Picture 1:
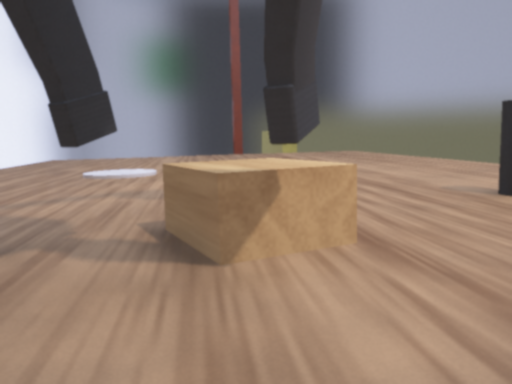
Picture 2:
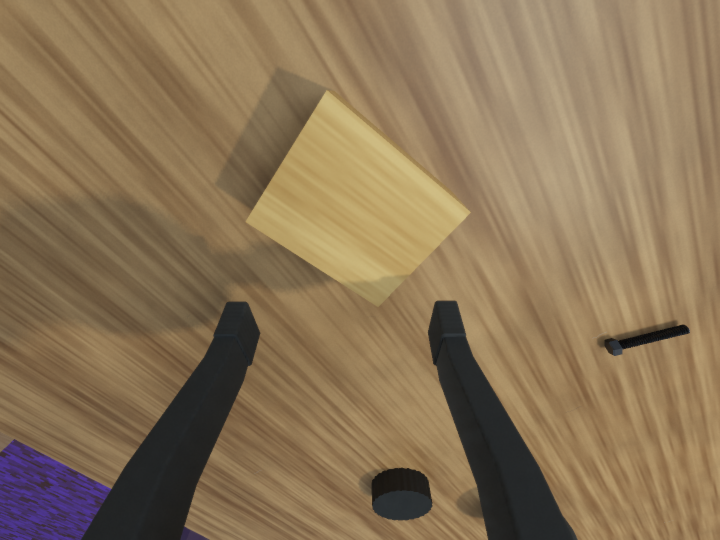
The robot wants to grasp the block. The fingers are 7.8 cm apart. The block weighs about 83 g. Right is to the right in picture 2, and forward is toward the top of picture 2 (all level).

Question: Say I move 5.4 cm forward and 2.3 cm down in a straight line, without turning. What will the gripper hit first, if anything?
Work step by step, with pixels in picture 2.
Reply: Path of the gripper's tip: (342, 317) to (341, 182)
Height above the table: 4.5 cm to 2.2 cm
After 3.1 cm, a finger hits the block at (432, 251).
Answer: The block
